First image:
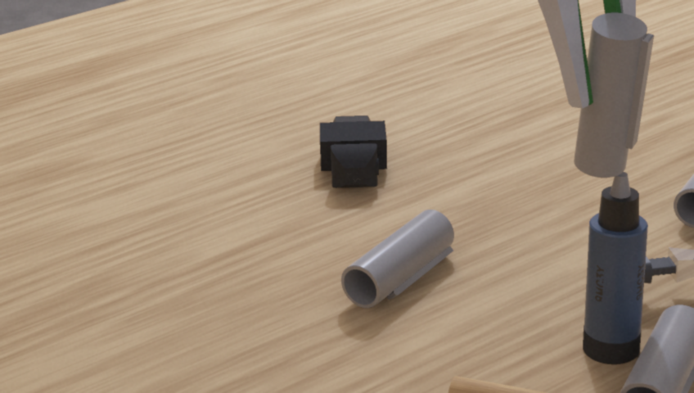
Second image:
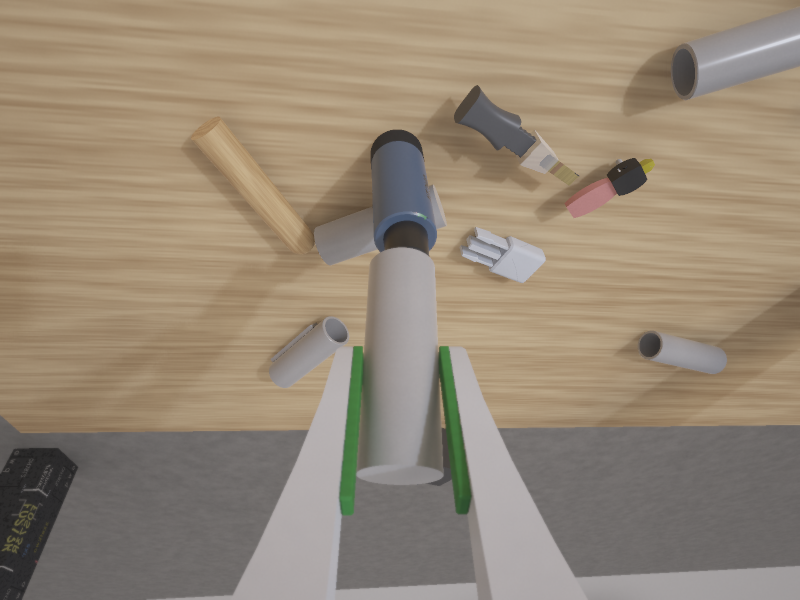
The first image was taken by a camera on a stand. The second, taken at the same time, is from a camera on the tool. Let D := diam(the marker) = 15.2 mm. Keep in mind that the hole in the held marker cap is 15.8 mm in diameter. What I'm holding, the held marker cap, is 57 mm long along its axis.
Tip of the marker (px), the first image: (621, 174)
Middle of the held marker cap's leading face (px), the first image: (599, 163)
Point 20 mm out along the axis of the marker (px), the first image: (624, 124)
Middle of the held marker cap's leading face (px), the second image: (401, 268)
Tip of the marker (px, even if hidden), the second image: (410, 280)
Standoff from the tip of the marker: 2.7 mm
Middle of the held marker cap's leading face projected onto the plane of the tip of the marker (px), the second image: (401, 261)
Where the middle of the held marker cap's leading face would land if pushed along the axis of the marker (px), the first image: (599, 170)
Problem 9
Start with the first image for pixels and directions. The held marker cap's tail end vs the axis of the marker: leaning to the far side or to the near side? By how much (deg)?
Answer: 8° to the near side
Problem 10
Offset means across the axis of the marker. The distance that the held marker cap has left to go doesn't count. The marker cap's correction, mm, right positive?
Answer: 8.0 mm
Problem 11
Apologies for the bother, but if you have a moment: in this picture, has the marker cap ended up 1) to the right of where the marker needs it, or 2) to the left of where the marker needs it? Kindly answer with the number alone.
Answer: 2
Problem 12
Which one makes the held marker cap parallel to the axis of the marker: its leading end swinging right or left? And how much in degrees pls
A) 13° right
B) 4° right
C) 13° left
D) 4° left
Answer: B
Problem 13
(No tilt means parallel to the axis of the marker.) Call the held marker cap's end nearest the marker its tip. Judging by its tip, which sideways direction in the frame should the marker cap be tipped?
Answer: Right
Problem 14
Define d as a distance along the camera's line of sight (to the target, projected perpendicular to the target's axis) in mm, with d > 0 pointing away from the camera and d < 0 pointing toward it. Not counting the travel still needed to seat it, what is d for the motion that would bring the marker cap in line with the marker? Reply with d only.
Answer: -2.4
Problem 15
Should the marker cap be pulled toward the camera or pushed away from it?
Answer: pulled
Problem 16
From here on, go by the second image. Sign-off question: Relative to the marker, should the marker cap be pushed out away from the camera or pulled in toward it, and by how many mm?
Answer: Out away from the camera, 8.1 mm
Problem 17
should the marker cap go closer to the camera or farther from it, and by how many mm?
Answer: farther from the camera, 8.1 mm
